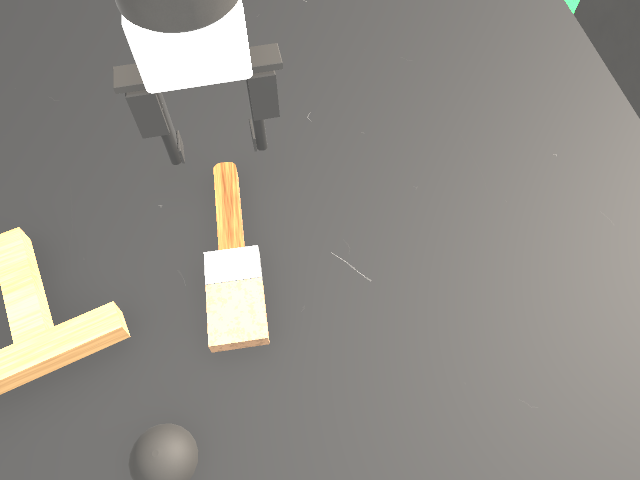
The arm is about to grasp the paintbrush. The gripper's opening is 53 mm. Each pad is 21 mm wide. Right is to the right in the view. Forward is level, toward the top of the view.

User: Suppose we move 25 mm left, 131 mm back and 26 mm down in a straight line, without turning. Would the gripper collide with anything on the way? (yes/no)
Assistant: yes
